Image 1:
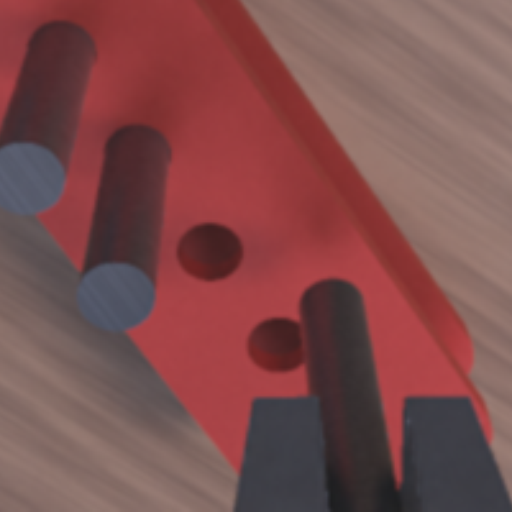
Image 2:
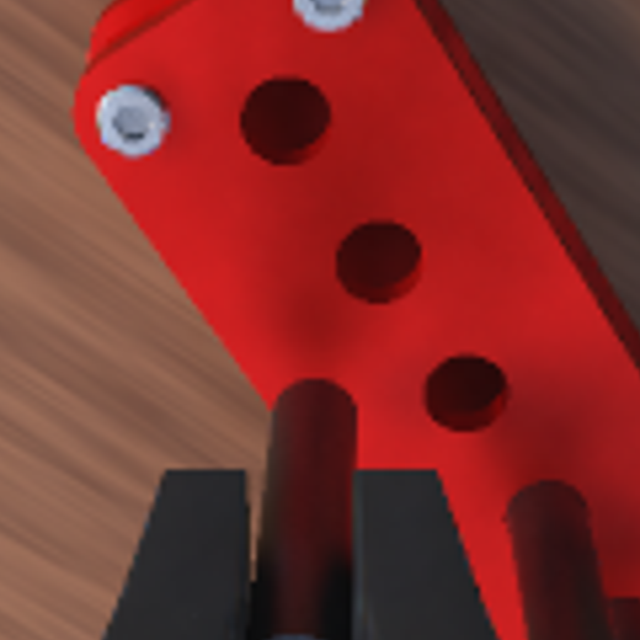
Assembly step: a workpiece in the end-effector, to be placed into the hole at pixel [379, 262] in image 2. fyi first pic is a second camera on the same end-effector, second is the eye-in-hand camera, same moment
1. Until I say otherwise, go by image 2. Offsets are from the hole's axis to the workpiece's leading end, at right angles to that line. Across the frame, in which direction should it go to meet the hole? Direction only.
right
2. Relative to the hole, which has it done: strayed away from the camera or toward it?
away
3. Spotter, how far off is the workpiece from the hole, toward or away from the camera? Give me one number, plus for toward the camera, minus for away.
-11.0 mm
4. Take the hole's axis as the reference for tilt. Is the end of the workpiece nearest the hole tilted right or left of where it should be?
right
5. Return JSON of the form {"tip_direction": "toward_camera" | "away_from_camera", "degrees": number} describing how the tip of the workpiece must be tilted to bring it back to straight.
{"tip_direction": "toward_camera", "degrees": 2.8}
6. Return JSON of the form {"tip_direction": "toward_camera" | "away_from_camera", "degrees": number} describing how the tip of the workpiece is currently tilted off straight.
{"tip_direction": "away_from_camera", "degrees": 2.8}
